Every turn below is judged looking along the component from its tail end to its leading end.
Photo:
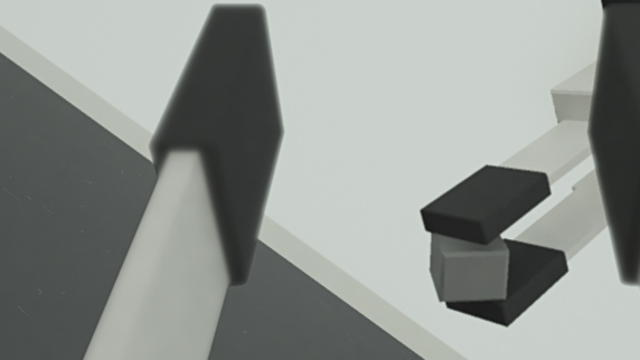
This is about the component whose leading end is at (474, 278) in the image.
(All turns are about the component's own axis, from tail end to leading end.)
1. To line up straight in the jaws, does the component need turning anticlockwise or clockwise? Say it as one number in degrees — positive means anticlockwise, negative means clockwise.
-17
